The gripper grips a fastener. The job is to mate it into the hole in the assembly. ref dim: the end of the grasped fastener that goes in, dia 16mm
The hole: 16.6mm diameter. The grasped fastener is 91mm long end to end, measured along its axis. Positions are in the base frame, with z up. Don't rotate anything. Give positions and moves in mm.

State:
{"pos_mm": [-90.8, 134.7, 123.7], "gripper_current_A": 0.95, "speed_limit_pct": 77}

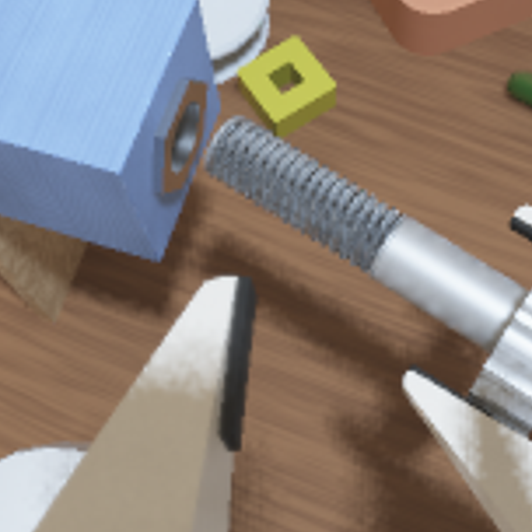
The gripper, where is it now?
[-90.8, 134.7, 123.7]

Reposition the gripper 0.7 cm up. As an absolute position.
[-90.8, 134.7, 130.7]
